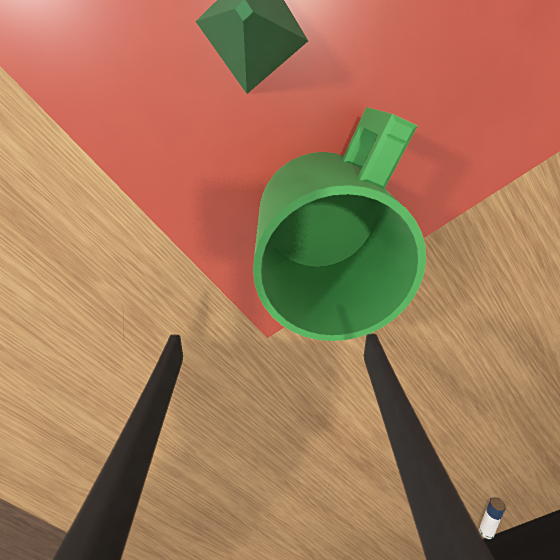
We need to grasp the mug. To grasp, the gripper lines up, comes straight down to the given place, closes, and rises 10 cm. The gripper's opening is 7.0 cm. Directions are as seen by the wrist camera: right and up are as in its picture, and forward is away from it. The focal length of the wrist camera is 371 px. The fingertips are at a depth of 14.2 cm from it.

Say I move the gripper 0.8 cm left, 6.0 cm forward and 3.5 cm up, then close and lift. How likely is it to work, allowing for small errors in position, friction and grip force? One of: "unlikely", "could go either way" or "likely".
likely
